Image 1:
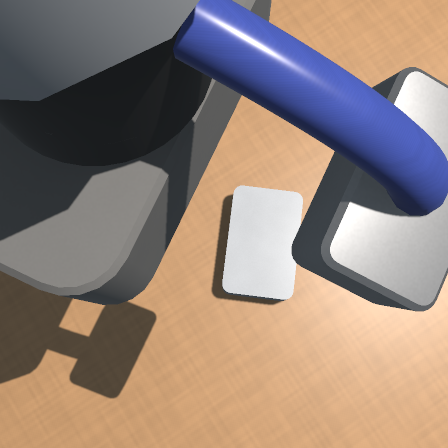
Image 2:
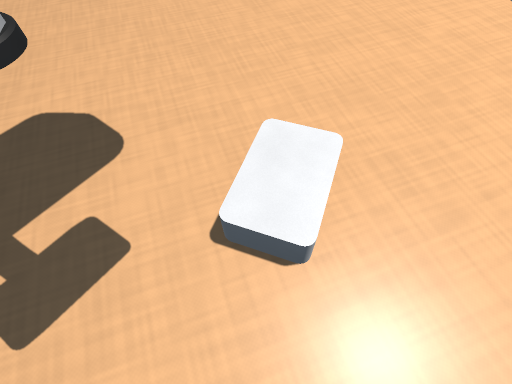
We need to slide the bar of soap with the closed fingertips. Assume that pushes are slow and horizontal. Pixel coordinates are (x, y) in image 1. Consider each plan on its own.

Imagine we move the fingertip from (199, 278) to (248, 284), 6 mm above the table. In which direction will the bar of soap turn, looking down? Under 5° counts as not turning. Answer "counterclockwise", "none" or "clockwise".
counterclockwise

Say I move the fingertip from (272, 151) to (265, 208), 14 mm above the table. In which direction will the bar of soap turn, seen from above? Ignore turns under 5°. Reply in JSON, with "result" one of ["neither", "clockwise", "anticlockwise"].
{"result": "neither"}

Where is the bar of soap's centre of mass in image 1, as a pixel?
(262, 243)
